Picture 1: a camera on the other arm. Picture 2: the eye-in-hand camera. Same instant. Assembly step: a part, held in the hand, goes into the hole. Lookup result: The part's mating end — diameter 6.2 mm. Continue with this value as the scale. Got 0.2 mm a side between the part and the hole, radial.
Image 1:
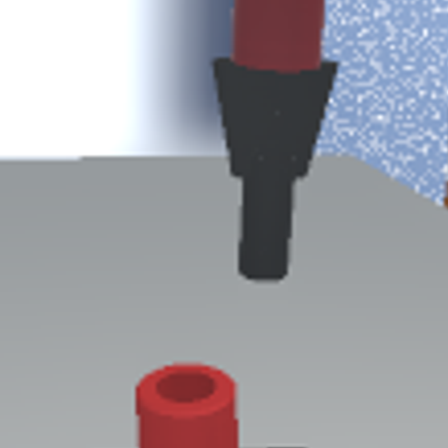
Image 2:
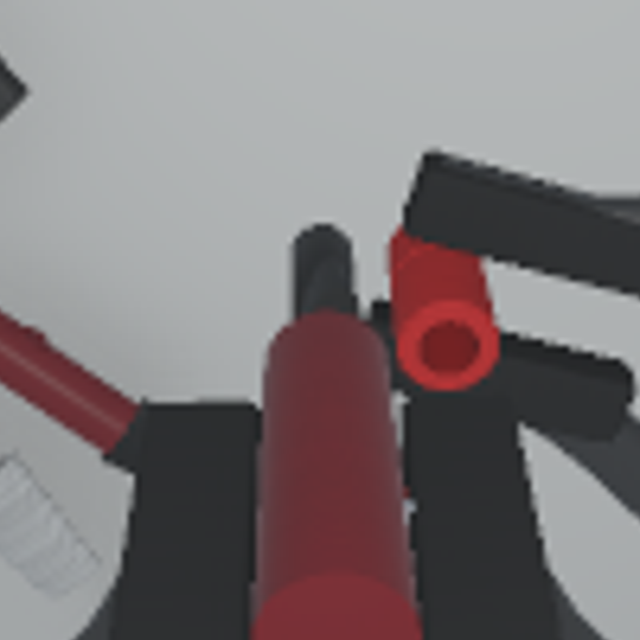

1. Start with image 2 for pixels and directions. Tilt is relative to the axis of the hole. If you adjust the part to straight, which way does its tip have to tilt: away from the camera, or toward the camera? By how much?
Toward the camera, 3.9 degrees

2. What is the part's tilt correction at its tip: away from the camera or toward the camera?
The tip needs 3.9° toward the camera.

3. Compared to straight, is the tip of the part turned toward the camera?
No

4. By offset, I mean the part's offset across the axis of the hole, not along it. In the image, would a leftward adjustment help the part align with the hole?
No

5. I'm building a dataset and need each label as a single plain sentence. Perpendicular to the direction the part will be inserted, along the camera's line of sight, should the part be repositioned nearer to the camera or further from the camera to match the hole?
It should be repositioned further from the camera.

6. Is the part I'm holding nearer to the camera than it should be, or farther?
It's nearer than it should be.
